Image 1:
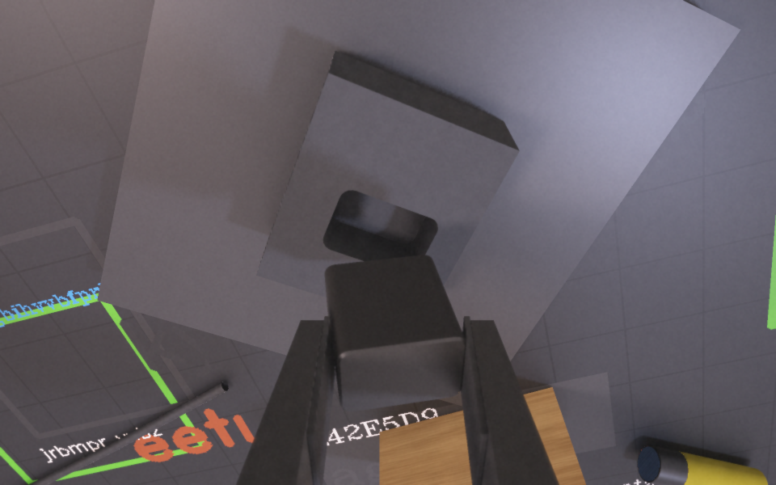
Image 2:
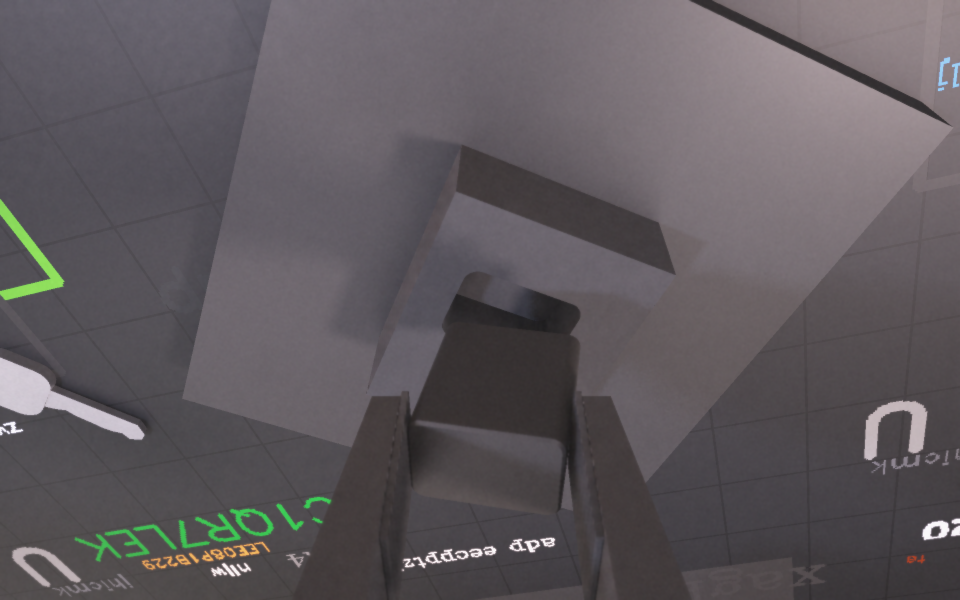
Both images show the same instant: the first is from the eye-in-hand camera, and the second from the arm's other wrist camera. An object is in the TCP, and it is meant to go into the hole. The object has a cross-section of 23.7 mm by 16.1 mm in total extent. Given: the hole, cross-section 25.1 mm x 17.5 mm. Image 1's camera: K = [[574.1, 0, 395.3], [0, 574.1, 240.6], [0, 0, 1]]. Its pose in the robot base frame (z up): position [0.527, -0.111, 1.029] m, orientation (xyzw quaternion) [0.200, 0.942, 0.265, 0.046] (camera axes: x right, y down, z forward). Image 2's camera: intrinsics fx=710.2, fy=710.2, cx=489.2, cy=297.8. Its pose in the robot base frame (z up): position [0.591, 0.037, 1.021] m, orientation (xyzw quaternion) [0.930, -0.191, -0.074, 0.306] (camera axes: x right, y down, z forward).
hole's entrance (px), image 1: [380, 234]
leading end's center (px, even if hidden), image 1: [379, 287]
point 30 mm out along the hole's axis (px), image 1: [379, 311]
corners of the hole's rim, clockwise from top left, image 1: [344, 186], [442, 222], [413, 277], [319, 246]
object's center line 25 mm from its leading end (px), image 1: [401, 371]
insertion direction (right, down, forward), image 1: [-0.02, -0.52, 0.86]
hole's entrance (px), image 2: [510, 320]
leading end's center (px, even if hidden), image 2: [512, 363]
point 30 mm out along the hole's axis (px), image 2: [511, 431]
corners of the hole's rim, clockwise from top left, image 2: [469, 267], [586, 309], [548, 368], [437, 332]
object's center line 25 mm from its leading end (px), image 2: [486, 464]
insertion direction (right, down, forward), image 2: [0.02, -0.60, 0.80]
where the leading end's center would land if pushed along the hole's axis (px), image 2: [511, 306]
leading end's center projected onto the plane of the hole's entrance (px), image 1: [379, 247]
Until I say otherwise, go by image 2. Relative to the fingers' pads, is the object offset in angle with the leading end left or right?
right
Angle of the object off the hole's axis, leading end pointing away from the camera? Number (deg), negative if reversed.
3.7
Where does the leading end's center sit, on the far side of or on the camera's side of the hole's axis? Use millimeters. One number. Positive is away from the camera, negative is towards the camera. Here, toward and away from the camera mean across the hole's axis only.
-3.7
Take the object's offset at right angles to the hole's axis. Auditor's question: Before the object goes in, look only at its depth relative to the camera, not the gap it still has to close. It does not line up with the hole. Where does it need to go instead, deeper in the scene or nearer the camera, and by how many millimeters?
Deeper in the scene, 3.7 mm
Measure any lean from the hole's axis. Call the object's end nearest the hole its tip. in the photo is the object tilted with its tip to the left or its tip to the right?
right
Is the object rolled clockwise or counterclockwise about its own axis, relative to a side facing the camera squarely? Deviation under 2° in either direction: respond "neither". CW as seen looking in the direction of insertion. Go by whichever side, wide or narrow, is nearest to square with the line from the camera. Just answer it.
counterclockwise
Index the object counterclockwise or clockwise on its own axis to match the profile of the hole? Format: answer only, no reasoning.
clockwise
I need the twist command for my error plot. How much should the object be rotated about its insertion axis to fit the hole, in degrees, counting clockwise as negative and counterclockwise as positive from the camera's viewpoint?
-22.9°
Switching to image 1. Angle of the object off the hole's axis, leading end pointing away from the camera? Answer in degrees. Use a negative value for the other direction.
-3.3
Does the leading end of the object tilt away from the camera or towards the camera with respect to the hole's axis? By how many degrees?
towards, 3.3°
